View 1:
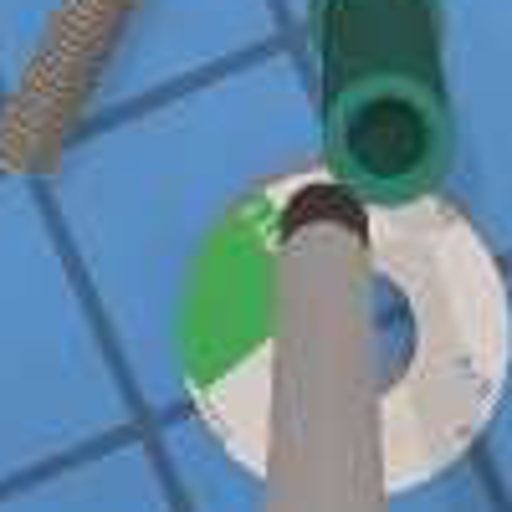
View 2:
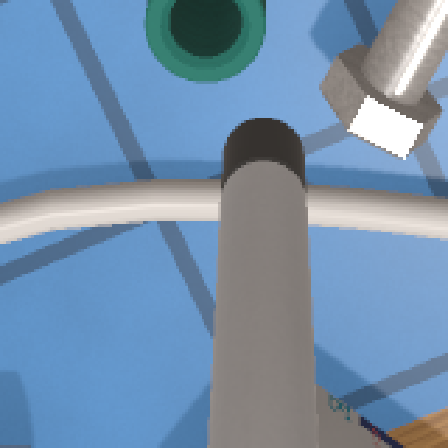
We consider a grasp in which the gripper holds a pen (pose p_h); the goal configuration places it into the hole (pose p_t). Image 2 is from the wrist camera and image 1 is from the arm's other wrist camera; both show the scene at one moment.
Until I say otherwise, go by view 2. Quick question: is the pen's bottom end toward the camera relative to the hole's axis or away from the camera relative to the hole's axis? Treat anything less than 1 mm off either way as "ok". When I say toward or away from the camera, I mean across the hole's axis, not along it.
Away
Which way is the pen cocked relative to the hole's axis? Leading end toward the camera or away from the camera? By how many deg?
0°
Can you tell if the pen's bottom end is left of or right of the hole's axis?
Right
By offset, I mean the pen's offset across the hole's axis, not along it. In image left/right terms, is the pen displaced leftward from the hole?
No
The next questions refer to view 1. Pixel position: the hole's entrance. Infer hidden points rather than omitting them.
(387, 142)
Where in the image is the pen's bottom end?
(324, 221)
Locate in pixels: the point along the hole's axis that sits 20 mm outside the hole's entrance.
(394, 214)
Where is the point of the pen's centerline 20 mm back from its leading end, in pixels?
(324, 315)
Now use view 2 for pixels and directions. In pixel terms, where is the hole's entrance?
(205, 25)
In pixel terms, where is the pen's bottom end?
(263, 151)
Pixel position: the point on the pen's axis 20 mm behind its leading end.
(263, 251)
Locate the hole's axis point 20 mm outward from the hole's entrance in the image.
(198, 98)
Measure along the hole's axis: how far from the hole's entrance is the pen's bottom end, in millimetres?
27.7 mm
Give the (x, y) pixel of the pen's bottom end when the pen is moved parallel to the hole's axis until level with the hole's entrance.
(264, 44)
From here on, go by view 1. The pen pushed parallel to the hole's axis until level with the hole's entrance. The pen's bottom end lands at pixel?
(324, 121)
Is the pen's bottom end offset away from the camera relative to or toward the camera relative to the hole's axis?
Toward
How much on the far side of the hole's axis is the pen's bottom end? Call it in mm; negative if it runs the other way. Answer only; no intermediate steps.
-3.2
